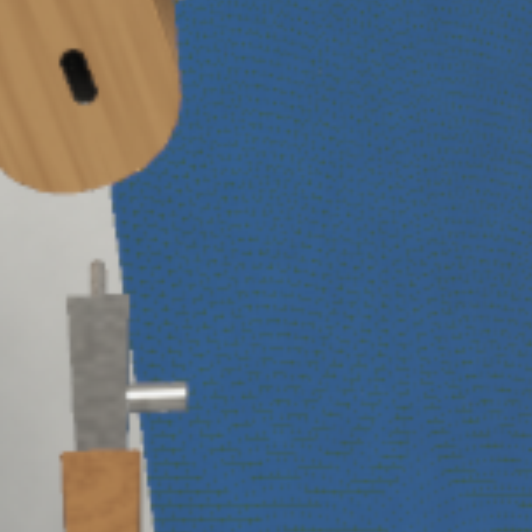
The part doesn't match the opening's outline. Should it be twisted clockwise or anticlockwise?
anticlockwise

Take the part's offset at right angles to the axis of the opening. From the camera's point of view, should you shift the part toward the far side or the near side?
The near side

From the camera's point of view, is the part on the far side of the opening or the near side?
The far side

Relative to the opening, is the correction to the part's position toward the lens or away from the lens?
Toward the lens

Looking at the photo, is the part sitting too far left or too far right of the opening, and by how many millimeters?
Too far right, 1.2 mm

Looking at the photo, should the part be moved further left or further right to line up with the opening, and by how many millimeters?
Further left, 1.2 mm
